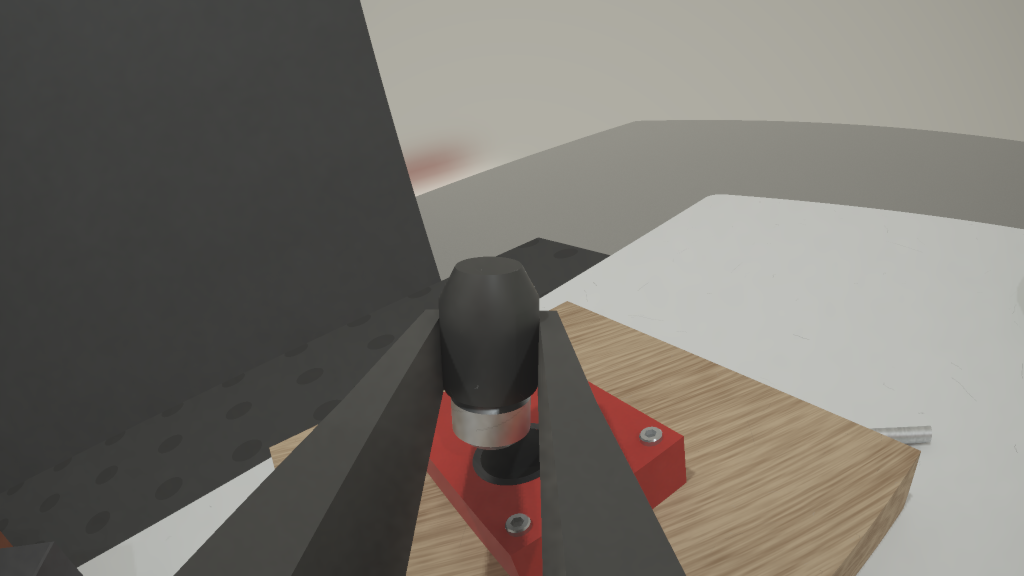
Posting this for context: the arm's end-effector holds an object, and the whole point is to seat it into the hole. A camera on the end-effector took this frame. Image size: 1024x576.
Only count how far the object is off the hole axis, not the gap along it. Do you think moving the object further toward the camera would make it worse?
Yes

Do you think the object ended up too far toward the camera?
Yes

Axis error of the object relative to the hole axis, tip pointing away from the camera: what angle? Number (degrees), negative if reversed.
-2.0

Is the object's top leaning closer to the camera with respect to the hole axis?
No

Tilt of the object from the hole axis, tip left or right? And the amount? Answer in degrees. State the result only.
14.3 degrees left

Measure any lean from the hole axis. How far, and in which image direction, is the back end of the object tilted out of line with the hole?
14.3° to the right

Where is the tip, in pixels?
(491, 434)

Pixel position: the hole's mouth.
(517, 452)

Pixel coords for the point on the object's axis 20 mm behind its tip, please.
(490, 359)

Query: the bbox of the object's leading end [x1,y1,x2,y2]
[464, 420, 518, 449]

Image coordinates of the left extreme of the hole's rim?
(481, 464)

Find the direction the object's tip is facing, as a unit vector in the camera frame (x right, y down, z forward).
[0.00, 0.95, 0.32]

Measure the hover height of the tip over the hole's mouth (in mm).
8.5

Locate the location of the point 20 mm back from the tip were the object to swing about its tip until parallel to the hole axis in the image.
(468, 364)

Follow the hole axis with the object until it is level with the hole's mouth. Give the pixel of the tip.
(500, 460)
